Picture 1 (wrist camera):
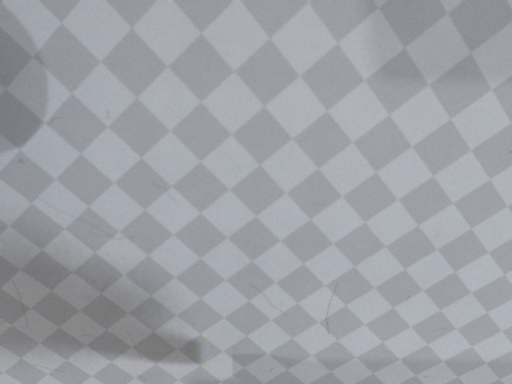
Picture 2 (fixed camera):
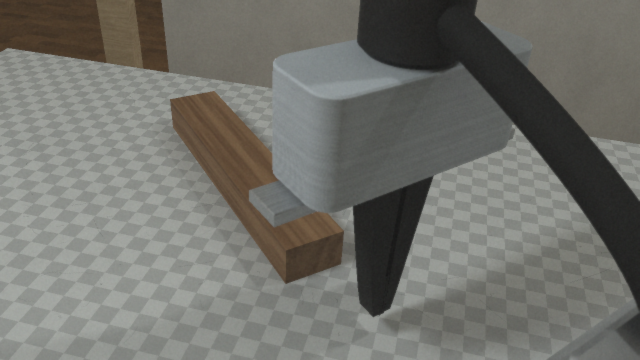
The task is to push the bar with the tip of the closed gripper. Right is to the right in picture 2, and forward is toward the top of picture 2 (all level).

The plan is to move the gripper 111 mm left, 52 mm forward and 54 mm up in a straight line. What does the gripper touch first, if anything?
Nothing
